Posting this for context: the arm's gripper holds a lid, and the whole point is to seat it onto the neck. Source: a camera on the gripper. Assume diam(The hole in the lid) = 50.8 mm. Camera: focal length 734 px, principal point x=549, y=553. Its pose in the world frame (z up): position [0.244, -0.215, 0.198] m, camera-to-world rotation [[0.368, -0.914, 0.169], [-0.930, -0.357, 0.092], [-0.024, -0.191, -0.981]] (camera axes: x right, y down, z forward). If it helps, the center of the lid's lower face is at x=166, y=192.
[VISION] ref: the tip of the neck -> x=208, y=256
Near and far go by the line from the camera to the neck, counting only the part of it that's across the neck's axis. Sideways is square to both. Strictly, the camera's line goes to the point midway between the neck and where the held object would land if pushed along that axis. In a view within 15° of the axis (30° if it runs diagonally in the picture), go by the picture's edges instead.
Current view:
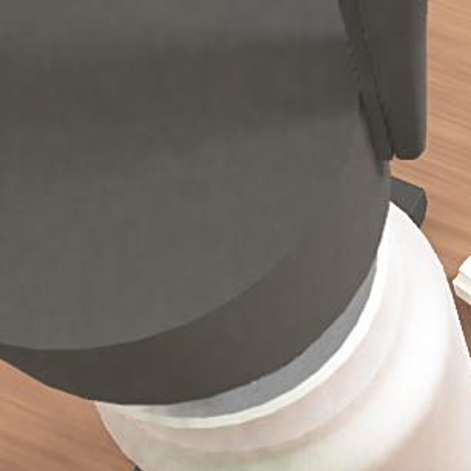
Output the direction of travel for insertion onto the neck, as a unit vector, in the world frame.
[0.00, 0.00, -1.00]

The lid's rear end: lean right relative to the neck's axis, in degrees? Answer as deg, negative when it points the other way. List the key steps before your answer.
Leading end at x=166, y=192
10 mm back along its center line: x=119, y=133
If it were straight, that would be at x=117, y=131
The difference has a component of 0.4 px right
At about 9.21 px/mm, that's 0.4 / 9.21 = 0.0 mm
Its rear end leans asin(0.0 / 10) = 0° that way
Final answer: 0

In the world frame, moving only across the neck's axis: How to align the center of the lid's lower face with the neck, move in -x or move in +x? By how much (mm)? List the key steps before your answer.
Move right ≈ -0.9 mm, along [0.87, -0.49, 0.00]
Move away from the camera ≈ -0.8 mm, along [0.49, 0.87, 0.00]
x: -0.9 × 0.87 + -0.8 × 0.49 = -1.2 mm
Final answer: -x, 1.2 mm

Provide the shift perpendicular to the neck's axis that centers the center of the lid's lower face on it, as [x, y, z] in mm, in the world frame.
[-1.1, -0.3, 0.0]

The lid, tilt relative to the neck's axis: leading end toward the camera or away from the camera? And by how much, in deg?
away, 2°

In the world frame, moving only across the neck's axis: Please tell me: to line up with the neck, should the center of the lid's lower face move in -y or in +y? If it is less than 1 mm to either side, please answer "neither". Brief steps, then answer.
Move right ≈ -0.9 mm, along [0.87, -0.49, 0.00]
Move away from the camera ≈ -0.8 mm, along [0.49, 0.87, 0.00]
y: -0.9 × -0.49 + -0.8 × 0.87 = -0.3 mm
Final answer: neither

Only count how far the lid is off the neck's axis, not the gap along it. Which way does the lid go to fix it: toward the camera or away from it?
Toward the camera, 0.8 mm.

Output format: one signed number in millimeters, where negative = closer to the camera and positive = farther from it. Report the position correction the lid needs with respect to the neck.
-0.8
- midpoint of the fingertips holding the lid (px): x=137, y=146
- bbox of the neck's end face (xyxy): [40, 108, 379, 418]
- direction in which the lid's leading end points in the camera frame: [0.00, 0.17, 0.99]
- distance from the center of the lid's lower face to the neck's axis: 1.2 mm
